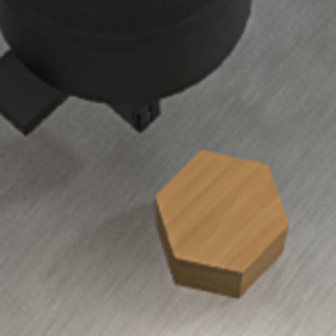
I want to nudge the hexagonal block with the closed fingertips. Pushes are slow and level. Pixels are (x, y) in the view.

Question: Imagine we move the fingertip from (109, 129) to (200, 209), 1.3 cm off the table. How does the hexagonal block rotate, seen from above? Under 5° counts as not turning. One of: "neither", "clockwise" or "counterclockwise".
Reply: neither
